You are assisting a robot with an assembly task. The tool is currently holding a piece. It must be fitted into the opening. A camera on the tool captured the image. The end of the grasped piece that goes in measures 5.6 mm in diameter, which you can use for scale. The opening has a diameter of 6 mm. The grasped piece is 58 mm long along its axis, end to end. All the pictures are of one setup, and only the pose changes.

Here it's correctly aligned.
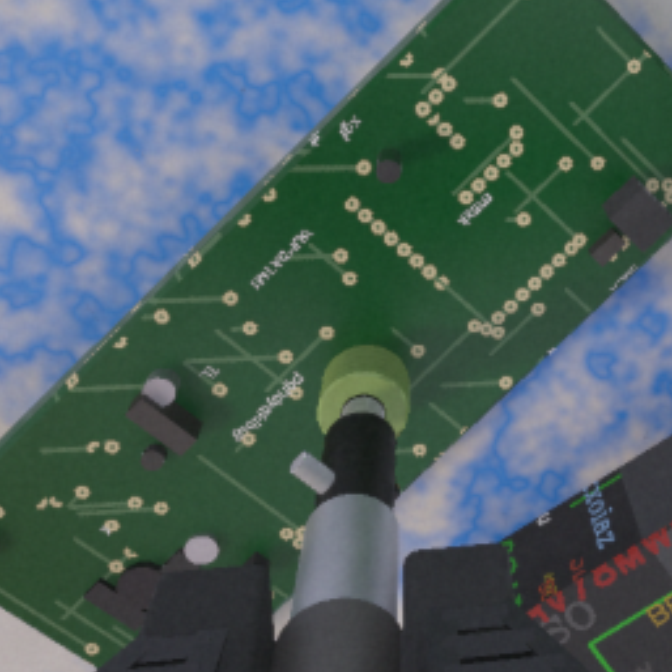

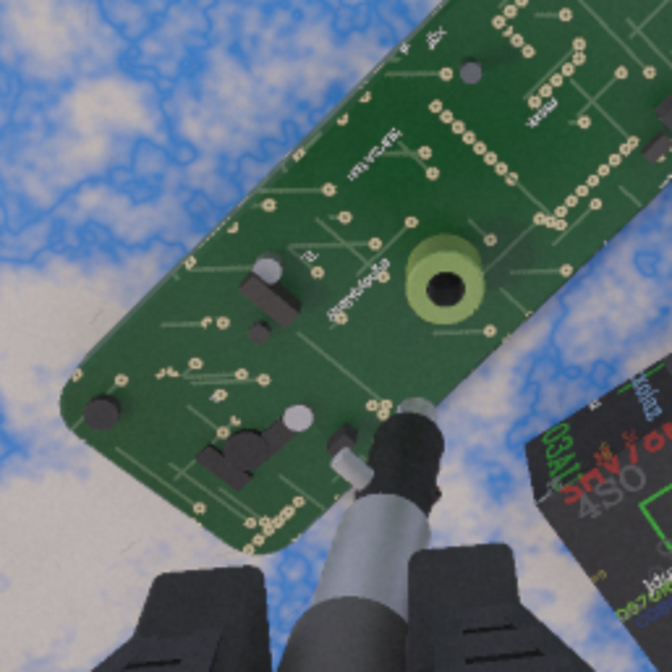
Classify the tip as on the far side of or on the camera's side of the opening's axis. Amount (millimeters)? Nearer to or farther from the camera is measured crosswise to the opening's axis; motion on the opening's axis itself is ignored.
9.0 mm to the far side
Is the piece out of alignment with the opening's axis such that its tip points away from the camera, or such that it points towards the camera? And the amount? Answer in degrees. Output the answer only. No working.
0 deg
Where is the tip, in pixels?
x=416, y=415
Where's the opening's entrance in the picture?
x=446, y=289

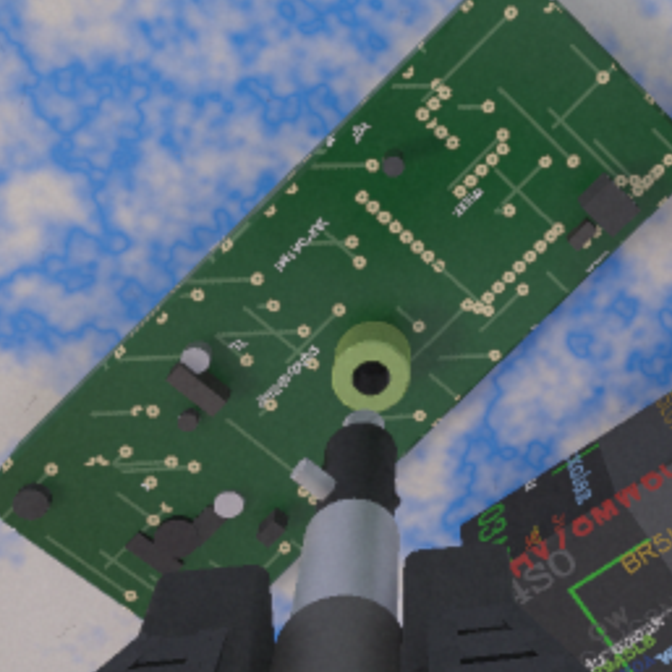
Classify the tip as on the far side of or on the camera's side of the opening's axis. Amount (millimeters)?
3.0 mm to the camera's side
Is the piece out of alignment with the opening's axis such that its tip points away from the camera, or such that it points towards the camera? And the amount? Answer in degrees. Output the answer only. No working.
0 deg
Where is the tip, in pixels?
x=363, y=427
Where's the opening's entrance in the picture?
x=371, y=378

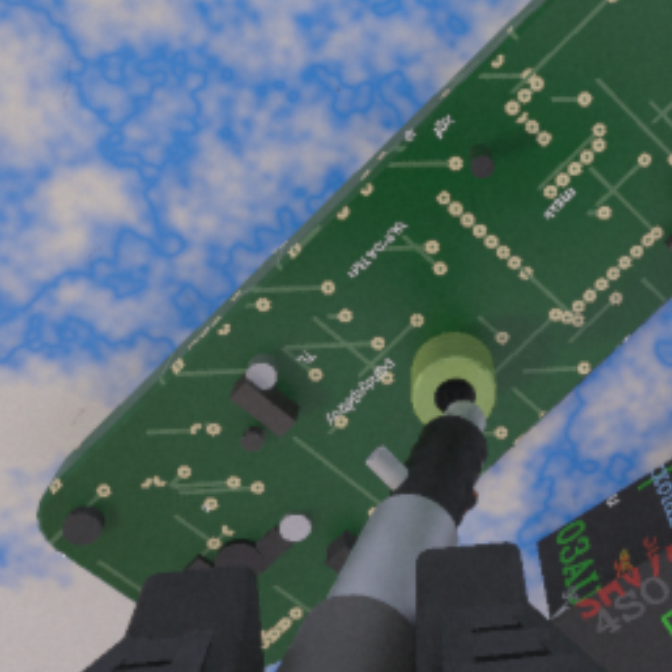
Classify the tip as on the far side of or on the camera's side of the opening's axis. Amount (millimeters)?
0.6 mm to the camera's side
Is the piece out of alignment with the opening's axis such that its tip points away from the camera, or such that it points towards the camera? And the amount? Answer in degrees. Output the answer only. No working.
2 deg away
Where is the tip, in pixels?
x=465, y=418
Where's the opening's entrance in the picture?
x=454, y=396

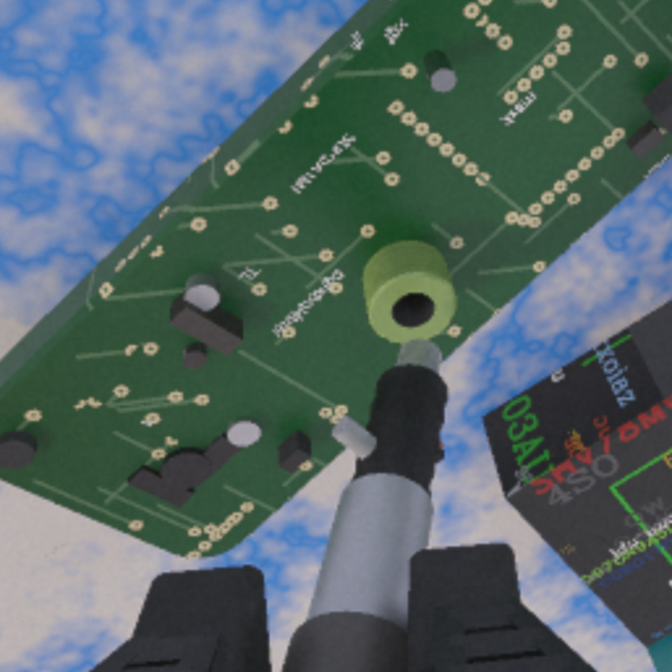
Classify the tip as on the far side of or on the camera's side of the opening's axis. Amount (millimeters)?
2.1 mm to the far side
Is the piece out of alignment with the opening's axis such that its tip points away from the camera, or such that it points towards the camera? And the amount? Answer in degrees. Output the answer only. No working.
3 deg away
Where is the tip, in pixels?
x=420, y=354
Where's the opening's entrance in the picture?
x=413, y=310

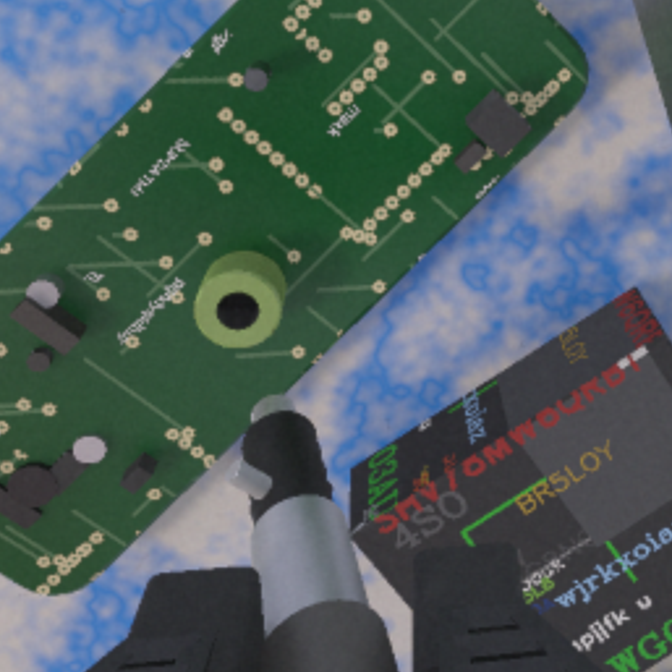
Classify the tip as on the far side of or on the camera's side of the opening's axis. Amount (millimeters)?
5.7 mm to the far side
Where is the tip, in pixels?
x=273, y=412
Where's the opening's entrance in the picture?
x=237, y=311
